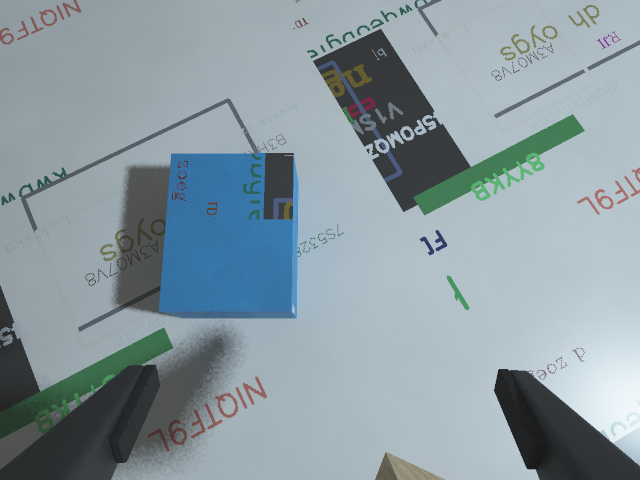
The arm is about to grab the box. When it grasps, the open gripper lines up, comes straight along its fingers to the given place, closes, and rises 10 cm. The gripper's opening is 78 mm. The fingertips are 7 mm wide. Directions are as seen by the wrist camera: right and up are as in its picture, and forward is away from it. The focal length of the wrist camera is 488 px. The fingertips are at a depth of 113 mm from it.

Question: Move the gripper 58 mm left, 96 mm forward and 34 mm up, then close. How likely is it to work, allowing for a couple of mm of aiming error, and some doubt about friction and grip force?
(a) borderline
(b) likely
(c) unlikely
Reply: c
